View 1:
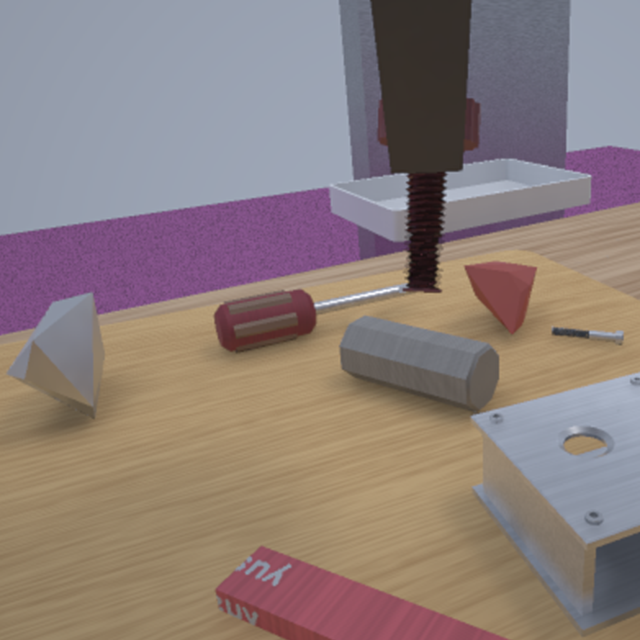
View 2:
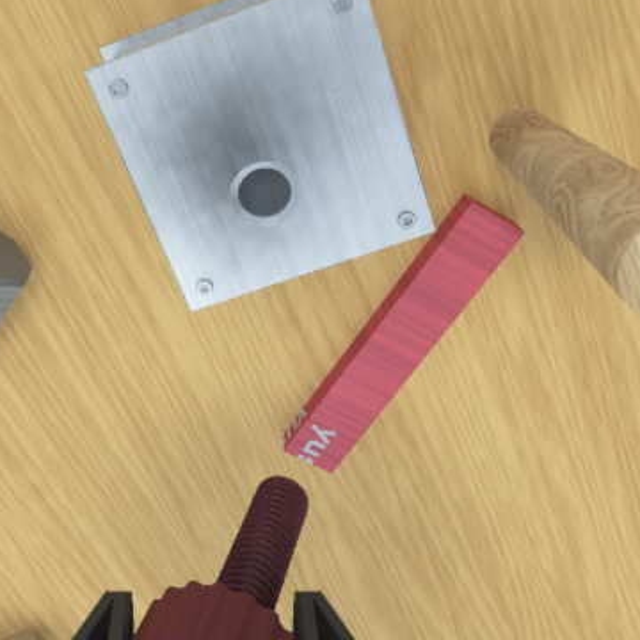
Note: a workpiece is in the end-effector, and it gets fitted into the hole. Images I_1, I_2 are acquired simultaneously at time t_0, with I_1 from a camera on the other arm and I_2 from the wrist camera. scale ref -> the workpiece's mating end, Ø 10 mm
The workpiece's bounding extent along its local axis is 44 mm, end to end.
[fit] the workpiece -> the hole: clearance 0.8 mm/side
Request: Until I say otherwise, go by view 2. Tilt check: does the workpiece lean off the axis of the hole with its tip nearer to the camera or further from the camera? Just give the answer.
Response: further
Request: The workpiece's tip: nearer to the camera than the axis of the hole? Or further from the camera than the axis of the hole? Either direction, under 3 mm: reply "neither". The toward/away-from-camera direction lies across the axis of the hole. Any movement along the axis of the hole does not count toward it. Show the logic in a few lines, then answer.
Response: View 2: tip at (283, 497), hole at (265, 194)
View 1: tip at (422, 291), hole at (585, 441)
Let g be the gap along the axis, d the offset away from view 2's camera, and s the offset to the right in view 2
s ≈ -4.4 mm
In view 2 it looks 54.7 mm out along the axis: 0.38 g + 0.93 d + 0.03 s = 54.7
In view 1 it looks 31.2 mm out along the axis: 0.84 g - 0.21 d - 0.5 s = 31.2
Solving: g = 44.7 mm, d = 40.7 mm
=> further
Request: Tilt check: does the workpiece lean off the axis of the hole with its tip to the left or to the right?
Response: right
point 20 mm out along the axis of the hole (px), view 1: (588, 373)
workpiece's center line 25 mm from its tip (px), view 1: (426, 186)
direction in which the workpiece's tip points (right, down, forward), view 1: [-0.04, 1.00, 0.03]
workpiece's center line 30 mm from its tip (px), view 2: (233, 625)
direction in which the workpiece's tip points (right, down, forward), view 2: [0.32, -0.29, 0.90]
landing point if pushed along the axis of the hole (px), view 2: (267, 357)
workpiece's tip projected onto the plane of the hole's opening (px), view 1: (429, 453)
